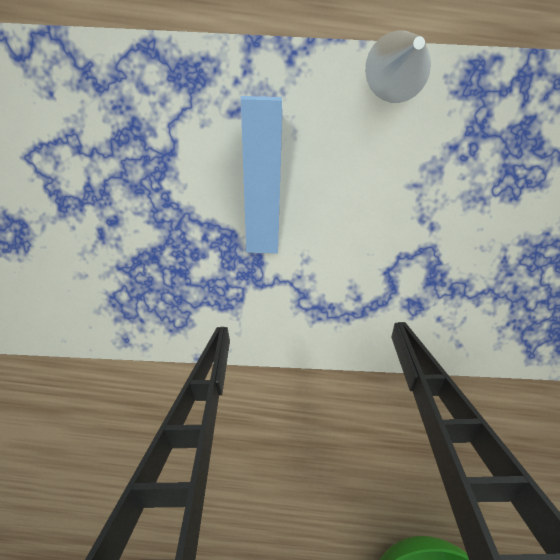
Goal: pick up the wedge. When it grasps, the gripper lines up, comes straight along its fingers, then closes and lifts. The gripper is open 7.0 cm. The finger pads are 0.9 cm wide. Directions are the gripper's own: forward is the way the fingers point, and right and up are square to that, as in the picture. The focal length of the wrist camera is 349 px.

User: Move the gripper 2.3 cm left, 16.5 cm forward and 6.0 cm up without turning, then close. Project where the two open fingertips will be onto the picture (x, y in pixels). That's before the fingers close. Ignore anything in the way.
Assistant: (212, 101) and (312, 97)

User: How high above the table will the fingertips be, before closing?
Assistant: 2.9 cm

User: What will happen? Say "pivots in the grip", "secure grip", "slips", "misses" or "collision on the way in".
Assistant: secure grip

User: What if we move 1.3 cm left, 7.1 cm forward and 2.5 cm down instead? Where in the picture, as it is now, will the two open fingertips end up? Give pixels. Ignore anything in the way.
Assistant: (224, 279) and (335, 276)

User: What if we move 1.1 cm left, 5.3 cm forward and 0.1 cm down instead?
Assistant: (220, 264) and (347, 261)

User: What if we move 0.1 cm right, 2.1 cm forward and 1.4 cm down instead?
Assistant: (238, 321) and (378, 318)

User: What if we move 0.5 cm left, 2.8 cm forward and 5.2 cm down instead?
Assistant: (236, 360) and (356, 357)

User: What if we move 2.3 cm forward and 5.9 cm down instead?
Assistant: (245, 374) and (365, 371)

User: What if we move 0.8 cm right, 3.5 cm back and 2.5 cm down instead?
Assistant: (247, 441) and (426, 438)

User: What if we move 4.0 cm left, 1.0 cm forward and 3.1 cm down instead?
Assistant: (159, 362) and (296, 359)
